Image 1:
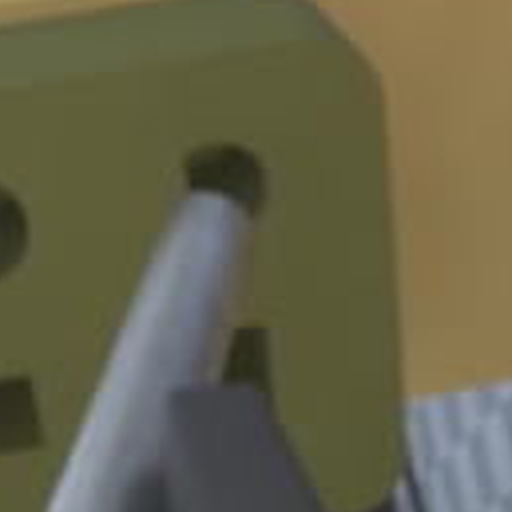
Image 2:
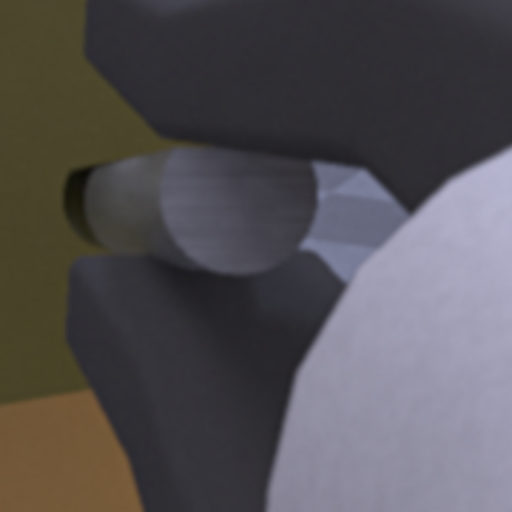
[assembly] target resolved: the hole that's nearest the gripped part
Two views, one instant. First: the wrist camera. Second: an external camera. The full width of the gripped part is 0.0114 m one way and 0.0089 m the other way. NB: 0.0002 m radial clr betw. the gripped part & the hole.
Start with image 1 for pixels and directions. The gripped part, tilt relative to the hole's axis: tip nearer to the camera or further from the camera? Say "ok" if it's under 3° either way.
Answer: nearer
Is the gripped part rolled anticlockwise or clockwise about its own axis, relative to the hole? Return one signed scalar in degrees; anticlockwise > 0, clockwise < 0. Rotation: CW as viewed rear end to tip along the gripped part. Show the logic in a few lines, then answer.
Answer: Across its tip, its midline runs from (166, 233) to (247, 242)
Matched to the hole, that would run from (166, 237) to (246, 237)
So it's rolled about 7° clockwise
So: -7
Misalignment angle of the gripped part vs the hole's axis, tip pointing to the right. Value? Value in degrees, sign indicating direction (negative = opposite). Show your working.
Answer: Tip at (206, 237)
30 mm back along its center line: (141, 422)
If it were straight, that would be at (250, 373)
The difference has a component of 121.8 px to the left
At about 11.24 px/mm, that's 121.8 / 11.24 = 10.8 mm
Its rear end leans asin(10.8 / 30) = 21° that way, so its tip points to the right
So: 21
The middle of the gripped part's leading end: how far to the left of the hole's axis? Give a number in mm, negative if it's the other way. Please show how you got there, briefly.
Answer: Tip at (206, 237), hole at (218, 191)
Gap along the axis ≈ 11.3 mm
Pushed straight in, it lands at (193, 199)
Its miss has a component of 26.0 px to the left
Scale that way ≈ 8.63 px/mm
Offset = 26.0 / 8.63 = 3.0 mm
So: 3.0
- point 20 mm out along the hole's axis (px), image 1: (245, 263)
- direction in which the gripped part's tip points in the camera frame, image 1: [0.20, -0.55, 0.81]
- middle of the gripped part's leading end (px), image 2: (143, 202)
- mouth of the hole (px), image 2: (119, 194)
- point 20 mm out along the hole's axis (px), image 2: (175, 260)
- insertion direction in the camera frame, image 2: [-0.31, -0.25, 0.92]
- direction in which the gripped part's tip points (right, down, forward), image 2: [-0.13, 0.07, 0.99]
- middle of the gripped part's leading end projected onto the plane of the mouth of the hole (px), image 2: (113, 166)
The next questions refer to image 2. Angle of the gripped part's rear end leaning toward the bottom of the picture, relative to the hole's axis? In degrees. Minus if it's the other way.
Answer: -19
